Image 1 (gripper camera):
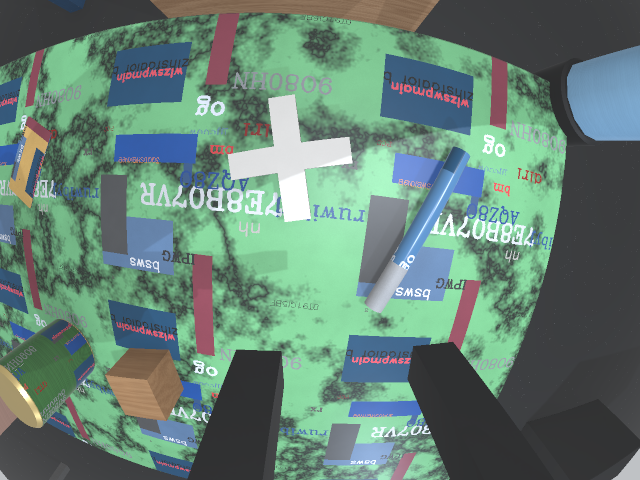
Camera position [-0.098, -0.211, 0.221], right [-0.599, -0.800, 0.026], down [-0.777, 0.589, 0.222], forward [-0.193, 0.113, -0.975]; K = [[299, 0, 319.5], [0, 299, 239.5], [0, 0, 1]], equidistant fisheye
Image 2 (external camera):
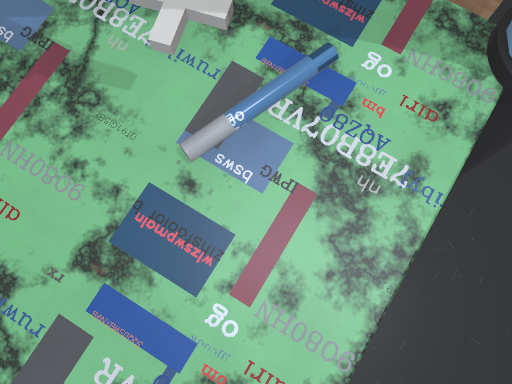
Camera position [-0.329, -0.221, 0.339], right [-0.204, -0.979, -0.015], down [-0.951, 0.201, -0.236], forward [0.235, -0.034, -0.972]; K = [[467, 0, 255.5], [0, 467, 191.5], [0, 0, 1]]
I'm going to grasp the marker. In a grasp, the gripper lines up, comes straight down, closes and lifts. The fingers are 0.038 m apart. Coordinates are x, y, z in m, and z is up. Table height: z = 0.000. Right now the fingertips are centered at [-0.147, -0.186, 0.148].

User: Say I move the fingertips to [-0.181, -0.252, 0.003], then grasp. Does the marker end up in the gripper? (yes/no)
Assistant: yes
